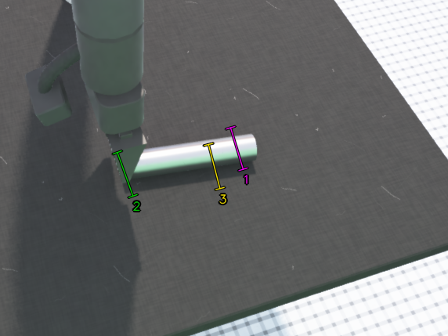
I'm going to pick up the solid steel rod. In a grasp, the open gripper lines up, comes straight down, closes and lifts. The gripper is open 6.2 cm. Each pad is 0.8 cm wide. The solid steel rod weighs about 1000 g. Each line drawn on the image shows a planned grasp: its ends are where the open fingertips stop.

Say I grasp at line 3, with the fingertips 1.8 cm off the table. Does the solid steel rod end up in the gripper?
No.
